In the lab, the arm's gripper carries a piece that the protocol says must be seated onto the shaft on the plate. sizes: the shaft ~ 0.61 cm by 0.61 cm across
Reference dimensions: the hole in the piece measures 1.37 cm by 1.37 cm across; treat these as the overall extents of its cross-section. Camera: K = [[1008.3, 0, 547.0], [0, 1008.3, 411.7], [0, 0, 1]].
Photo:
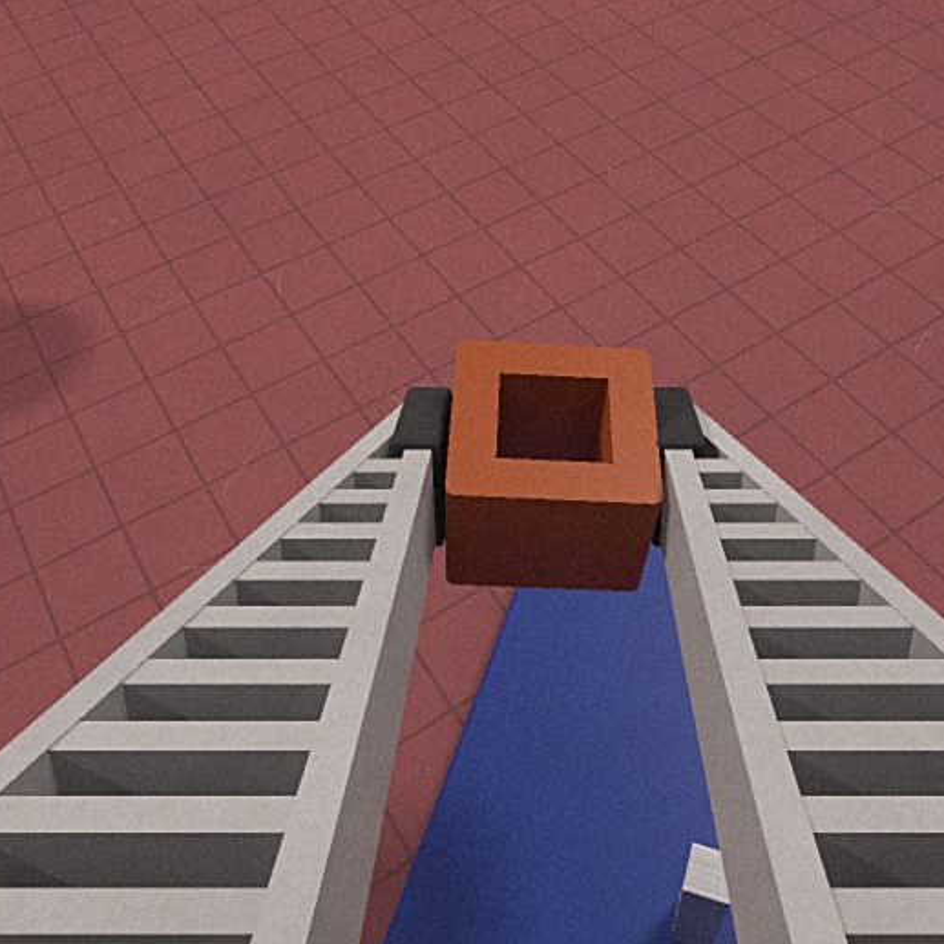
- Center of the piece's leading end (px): [543, 510]
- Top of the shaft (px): [710, 872]
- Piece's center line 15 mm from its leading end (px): [551, 439]

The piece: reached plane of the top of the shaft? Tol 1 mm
No
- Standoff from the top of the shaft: 28.0 mm
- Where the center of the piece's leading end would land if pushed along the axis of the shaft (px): [549, 610]

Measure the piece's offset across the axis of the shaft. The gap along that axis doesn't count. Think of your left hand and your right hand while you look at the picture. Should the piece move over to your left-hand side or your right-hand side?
It should move over to the right-hand side.

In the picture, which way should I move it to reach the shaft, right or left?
right

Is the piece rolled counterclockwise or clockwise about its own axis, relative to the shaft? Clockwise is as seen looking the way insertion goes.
Counterclockwise

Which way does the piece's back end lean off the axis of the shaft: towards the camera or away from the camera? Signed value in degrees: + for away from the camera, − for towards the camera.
3

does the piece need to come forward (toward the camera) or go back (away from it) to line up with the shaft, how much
forward, 36.5 mm

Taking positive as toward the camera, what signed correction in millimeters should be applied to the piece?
+36.5 mm

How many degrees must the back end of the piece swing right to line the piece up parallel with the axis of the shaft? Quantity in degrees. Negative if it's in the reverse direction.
-6

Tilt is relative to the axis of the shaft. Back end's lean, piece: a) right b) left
a
